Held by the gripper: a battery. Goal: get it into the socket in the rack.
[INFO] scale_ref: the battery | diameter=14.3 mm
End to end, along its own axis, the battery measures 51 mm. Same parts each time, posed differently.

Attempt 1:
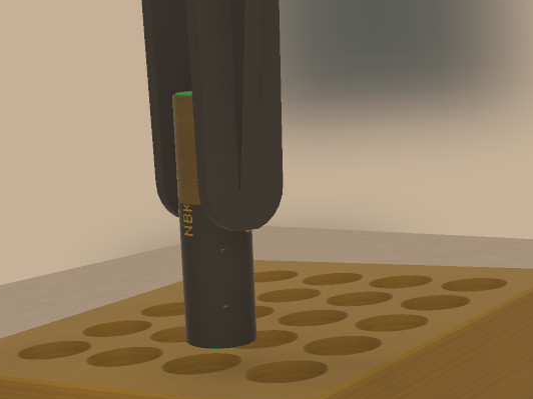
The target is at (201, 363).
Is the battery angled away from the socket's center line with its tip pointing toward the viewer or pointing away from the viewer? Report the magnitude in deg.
Away, 1 degree
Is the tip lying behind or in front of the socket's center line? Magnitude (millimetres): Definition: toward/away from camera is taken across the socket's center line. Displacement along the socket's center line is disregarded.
In front, 5.7 mm
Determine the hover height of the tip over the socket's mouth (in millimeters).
5.8 mm

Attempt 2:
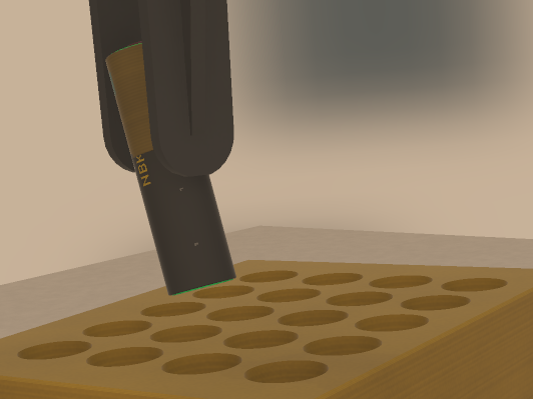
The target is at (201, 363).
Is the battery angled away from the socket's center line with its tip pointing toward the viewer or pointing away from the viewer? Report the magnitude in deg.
Toward, 11 degrees
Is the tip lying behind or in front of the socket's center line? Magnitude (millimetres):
In front, 2.7 mm
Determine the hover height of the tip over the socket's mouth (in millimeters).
16.4 mm

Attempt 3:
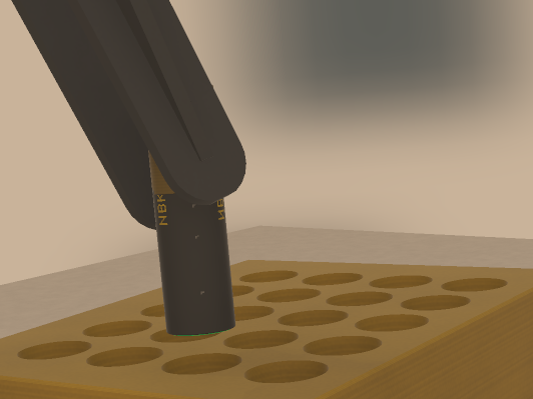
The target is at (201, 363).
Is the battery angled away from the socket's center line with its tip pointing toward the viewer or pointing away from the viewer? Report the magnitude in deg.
Toward, 4 degrees
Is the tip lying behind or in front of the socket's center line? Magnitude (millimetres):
In front, 0.4 mm
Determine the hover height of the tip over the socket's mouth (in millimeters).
7.2 mm

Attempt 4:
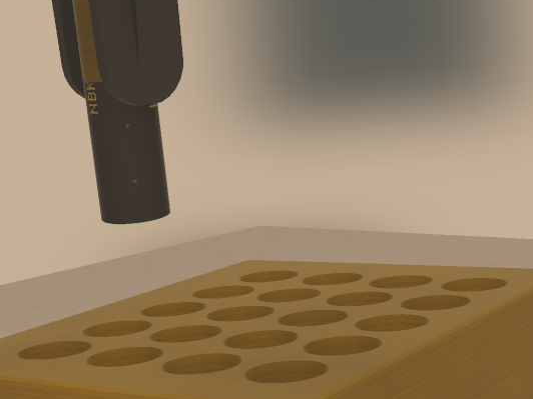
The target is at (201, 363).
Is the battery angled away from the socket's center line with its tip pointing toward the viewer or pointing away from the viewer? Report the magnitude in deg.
Away, 4 degrees
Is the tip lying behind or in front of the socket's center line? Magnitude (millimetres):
Behind, 6.3 mm
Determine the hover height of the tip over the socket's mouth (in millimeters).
31.0 mm

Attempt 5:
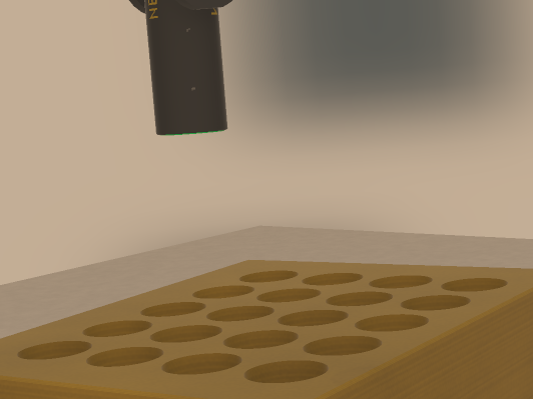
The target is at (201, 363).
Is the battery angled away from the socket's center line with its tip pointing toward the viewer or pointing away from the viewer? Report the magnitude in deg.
Toward, 2 degrees
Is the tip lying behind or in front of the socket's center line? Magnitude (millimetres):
In front, 1.2 mm
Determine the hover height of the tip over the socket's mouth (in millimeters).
47.7 mm

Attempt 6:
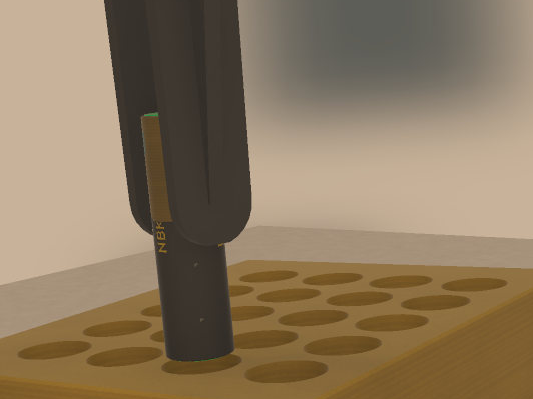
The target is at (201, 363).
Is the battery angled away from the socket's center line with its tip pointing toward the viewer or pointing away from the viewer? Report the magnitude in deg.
0 degrees
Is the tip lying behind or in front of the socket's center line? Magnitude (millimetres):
0.0 mm
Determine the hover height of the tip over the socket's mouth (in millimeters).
2.1 mm

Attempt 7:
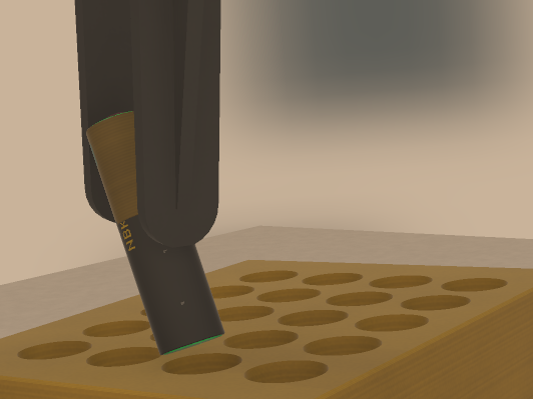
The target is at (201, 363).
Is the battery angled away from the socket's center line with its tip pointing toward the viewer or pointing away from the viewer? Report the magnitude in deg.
Toward, 15 degrees
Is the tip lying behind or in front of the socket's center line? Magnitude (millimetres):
Behind, 2.6 mm
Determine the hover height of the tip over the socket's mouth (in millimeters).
3.4 mm
